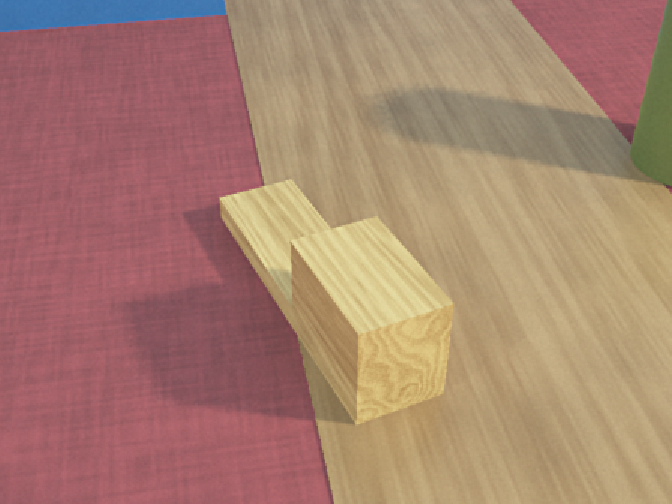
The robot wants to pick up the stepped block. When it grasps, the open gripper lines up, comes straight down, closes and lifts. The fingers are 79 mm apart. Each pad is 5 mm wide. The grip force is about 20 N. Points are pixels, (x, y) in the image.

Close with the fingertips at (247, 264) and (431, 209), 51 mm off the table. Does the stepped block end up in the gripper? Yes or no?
No
